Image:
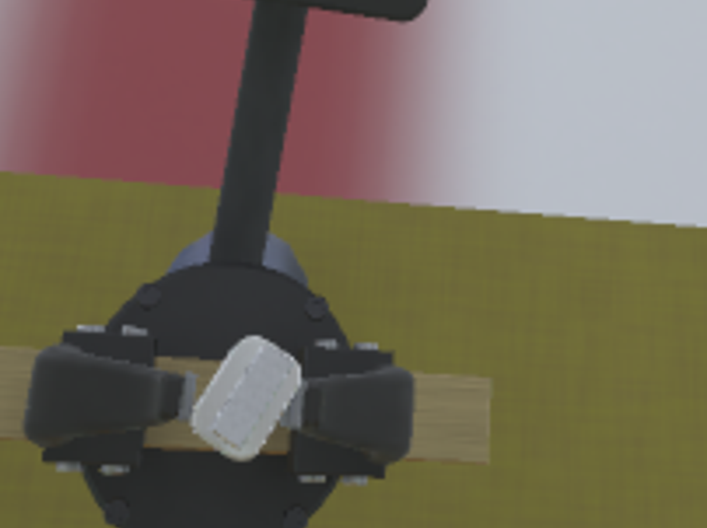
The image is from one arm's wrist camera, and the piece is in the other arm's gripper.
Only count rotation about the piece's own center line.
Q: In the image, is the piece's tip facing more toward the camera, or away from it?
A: toward

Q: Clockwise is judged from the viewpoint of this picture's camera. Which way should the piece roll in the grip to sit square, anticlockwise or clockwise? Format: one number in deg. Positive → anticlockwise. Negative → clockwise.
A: 28

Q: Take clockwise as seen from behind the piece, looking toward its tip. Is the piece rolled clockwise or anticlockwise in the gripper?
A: anticlockwise
